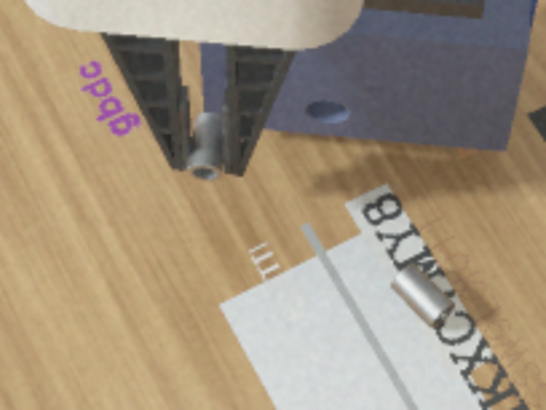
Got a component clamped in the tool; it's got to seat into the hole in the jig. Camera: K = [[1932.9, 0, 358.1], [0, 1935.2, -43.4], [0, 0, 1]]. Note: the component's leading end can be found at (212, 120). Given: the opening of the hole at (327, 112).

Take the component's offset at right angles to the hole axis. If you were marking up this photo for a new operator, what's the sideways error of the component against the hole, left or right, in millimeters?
Left, 28.0 mm
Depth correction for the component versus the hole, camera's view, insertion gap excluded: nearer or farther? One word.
farther
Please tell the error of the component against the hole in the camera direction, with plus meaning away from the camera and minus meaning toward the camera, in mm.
-2.4 mm
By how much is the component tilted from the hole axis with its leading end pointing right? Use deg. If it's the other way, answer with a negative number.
0.0
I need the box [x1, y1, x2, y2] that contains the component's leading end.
[195, 112, 229, 128]
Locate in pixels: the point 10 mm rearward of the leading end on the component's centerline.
(207, 156)
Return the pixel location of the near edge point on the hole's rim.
(328, 102)
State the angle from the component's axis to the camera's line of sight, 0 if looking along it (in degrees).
62.2
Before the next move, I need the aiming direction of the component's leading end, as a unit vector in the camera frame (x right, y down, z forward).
[0.08, -0.83, 0.55]
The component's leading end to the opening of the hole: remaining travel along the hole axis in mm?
7.4 mm
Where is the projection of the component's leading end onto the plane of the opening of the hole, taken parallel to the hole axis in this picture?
(216, 94)
